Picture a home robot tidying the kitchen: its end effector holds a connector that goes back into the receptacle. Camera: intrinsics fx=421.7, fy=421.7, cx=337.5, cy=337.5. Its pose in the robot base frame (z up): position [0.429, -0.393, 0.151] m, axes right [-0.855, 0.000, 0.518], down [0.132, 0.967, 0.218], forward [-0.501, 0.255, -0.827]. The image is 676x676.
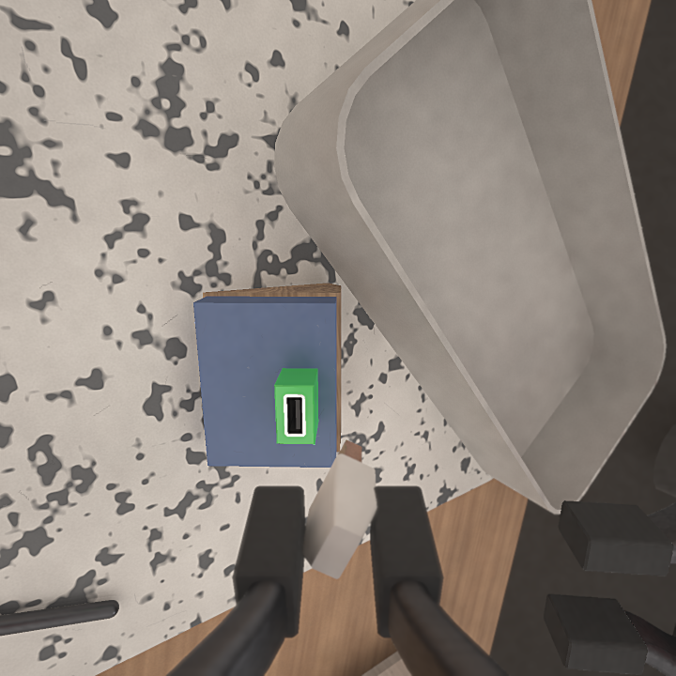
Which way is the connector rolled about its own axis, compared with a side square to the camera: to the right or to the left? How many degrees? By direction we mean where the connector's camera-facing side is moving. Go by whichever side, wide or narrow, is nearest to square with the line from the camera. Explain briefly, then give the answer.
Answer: Across its tip, its midline runs from (335, 458) to (351, 465)
Square to the camera, that would run from (335, 461) to (352, 462)
So it's rolled about 21° to the right
=> right, 21°
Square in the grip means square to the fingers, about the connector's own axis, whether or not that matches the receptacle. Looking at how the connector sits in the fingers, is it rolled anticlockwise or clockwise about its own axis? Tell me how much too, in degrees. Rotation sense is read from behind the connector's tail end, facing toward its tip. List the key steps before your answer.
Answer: Across its tip, its midline runs from (335, 458) to (351, 465)
Square in the fingers, that would run from (335, 461) to (352, 462)
So it's rolled about 25° clockwise
=> clockwise, 25°
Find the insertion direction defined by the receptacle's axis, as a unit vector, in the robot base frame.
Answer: [-0.54, 0.00, -0.84]
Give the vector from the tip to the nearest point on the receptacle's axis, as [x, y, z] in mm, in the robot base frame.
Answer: [12.7, -2.5, -8.2]
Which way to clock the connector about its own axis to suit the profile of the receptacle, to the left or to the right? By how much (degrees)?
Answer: left, 25°
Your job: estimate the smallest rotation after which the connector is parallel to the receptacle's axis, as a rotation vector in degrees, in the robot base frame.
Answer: [-1, -2, 1]
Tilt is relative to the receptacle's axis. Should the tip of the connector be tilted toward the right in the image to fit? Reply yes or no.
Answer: no
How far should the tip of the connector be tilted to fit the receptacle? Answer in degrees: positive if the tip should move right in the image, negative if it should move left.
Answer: -2°
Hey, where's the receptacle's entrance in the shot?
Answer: (294, 415)
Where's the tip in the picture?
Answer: (343, 462)
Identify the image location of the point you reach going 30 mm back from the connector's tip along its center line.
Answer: (336, 546)
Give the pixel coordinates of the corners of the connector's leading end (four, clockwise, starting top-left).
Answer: (346, 439), (362, 446), (341, 484), (326, 477)
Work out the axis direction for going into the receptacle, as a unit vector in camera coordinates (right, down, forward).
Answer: [0.03, -0.25, 0.97]
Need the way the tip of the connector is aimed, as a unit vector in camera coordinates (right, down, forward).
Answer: [0.06, -0.24, 0.97]
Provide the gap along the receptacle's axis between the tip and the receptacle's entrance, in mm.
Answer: 21.3 mm
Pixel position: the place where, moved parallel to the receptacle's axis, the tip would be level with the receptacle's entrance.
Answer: (344, 424)
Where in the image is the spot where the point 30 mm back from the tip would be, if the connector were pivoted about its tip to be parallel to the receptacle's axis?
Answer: (341, 549)
